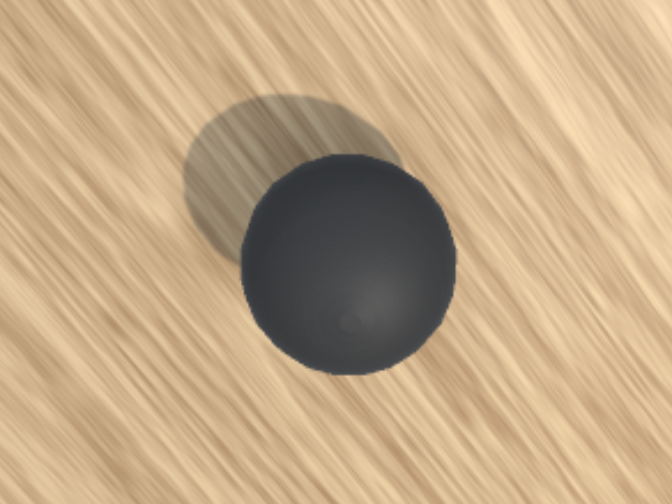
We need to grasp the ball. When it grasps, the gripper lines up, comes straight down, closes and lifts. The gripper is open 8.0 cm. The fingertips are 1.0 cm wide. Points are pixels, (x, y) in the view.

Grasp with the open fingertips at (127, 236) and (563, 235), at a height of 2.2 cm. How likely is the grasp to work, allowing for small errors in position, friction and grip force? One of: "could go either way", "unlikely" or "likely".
likely
